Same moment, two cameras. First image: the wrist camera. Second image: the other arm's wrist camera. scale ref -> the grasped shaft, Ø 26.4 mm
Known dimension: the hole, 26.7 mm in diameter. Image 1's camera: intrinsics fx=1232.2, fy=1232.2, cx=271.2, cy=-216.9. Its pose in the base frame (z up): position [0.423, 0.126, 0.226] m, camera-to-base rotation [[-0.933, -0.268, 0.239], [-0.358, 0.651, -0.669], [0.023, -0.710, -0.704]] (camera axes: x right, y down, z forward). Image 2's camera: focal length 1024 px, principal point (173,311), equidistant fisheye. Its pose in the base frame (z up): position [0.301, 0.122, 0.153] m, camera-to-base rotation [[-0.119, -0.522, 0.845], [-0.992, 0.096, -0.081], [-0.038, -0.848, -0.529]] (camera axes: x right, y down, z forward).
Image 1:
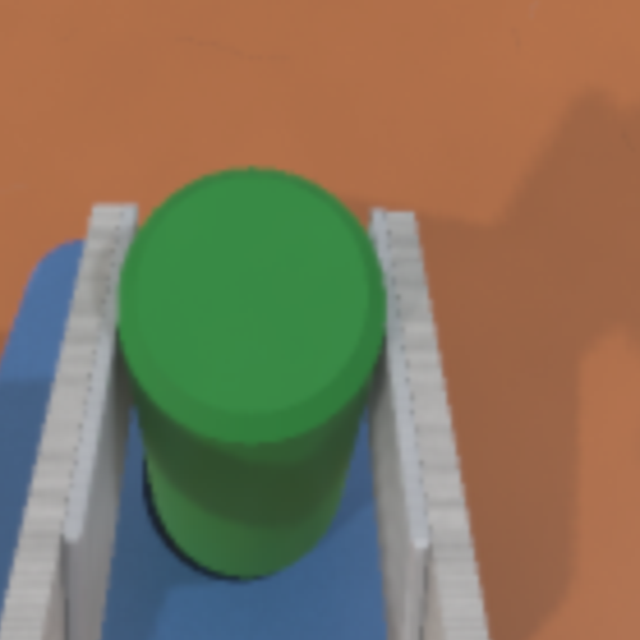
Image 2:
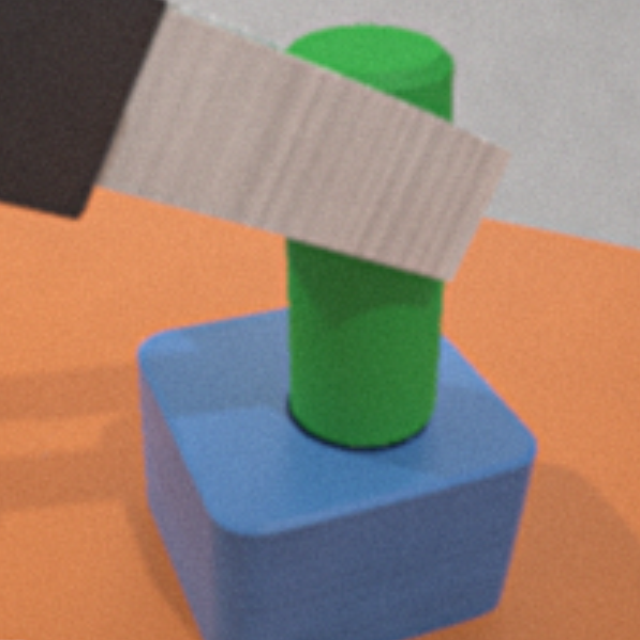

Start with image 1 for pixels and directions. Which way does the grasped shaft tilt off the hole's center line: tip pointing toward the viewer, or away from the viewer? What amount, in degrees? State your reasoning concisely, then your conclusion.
Tip at (248,467)
50 mm back along its center line: (250,346)
If it were straight, that would be at (252,319)
The difference has a component of 26.6 px toward the viewer
At about 9.49 px/mm, that's 26.6 / 9.49 = 2.8 mm
Its rear end leans asin(2.8 / 50) = 3° that way, so its tip points away from the viewer
Answer: 3° away
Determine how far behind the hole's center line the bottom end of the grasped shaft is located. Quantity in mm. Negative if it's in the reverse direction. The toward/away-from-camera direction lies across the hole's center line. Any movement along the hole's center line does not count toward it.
0.0
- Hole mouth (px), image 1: (239,468)
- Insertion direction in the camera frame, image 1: [-0.02, 0.71, 0.70]
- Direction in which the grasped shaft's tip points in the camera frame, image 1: [-0.02, 0.67, 0.74]
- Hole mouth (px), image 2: (358,405)
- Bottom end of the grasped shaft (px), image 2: (363,405)
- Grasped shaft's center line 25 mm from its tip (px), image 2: (365,289)
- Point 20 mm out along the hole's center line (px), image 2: (366,312)
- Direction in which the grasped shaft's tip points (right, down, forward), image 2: [0.09, 0.83, 0.55]
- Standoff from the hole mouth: 0.8 mm
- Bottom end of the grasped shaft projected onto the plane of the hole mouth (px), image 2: (362,409)
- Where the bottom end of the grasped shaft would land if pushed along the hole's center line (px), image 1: (247,469)
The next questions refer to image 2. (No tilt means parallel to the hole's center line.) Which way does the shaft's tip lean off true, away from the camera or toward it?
Away
